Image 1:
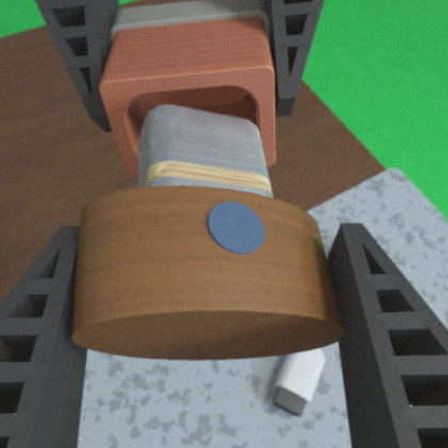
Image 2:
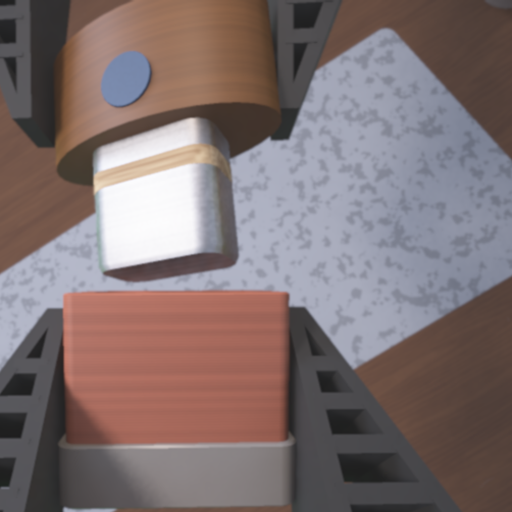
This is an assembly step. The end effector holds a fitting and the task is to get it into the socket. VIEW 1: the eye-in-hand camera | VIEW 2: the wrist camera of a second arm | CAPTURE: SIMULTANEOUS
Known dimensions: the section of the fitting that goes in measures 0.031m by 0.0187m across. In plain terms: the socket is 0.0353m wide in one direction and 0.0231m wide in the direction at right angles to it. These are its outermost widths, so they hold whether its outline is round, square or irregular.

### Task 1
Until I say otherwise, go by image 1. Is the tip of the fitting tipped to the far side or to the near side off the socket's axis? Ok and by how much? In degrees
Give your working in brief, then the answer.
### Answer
Tip at (198, 135)
50 mm back along its center line: (217, 309)
If it were straight, that would be at (195, 288)
The difference has a component of 24.6 px to the far side
At about 2.75 px/mm, that's 24.6 / 2.75 = 8.9 mm
Its rear end leans asin(8.9 / 50) = 10° that way, so its tip points to the near side
Final answer: Near side, 10°
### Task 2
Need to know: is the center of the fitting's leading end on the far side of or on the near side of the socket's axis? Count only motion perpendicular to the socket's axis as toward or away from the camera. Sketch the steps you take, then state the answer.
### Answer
Image 1: tip at (198, 135), socket at (193, 128)
Image 2: tip at (169, 269), socket at (176, 291)
Let g be the gap along the axis, d the offset away from image 1's camera, and s the offset to the right in image 1
s ≈ 1.5 mm
In image 1 it looks 1.7 mm out along the axis: 0.58 g + 0.82 d - 0.01 s = 1.7
In image 2 it looks 5.2 mm out along the axis: 1.0 g + 0.02 d = 5.2
Solving: g = 5.2 mm, d = -1.6 mm
Final answer: Near side
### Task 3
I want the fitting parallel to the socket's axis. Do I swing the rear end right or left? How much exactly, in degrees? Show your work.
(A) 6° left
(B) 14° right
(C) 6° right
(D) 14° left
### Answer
Tip at (198, 135)
50 mm back along its center line: (217, 309)
If it were straight, that would be at (195, 288)
The difference has a component of 23.4 px right
At about 4.91 px/mm, that's 23.4 / 4.91 = 4.8 mm
Its rear end leans asin(4.8 / 50) = 6° that way, so its tip points left
Final answer: A
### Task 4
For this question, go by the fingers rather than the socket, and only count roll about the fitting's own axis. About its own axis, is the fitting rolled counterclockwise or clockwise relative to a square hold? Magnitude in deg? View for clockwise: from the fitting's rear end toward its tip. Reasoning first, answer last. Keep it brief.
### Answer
Across its tip, its midline runs from (144, 125) to (248, 144)
Square in the fingers, that would run from (143, 139) to (252, 131)
So it's rolled about 20° clockwise
Final answer: Clockwise, 20°
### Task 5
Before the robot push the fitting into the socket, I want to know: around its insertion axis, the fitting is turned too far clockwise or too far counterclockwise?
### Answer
Too far clockwise
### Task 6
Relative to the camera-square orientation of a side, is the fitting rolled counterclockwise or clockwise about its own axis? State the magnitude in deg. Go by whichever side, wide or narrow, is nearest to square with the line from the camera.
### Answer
Clockwise, 22°
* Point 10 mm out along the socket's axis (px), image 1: (192, 150)
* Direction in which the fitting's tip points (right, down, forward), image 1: [-0.10, -0.84, 0.53]
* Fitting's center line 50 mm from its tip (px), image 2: (155, 71)
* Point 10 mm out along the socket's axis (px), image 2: (176, 248)
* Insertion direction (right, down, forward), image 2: [0.01, 1.00, 0.05]
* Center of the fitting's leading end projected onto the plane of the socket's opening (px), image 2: (169, 291)
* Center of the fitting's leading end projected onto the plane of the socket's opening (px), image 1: (198, 124)
